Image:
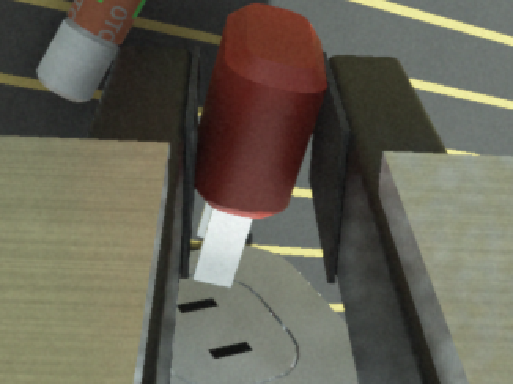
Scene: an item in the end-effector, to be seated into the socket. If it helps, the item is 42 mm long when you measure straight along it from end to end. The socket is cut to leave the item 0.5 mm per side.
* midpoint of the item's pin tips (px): [213, 259]
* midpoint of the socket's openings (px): [213, 327]

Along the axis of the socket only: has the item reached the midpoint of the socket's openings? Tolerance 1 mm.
no
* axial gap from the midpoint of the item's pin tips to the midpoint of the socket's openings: 11.4 mm
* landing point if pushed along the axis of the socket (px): [203, 314]

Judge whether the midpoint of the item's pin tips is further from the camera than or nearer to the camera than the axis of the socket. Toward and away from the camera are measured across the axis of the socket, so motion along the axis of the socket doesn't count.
further

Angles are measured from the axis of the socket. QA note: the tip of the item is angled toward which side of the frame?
Left

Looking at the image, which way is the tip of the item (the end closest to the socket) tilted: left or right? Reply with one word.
left

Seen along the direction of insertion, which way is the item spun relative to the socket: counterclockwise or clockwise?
It's spun clockwise.

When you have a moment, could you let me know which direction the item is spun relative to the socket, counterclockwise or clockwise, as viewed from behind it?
Clockwise

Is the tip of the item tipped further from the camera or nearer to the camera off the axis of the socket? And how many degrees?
1 deg further
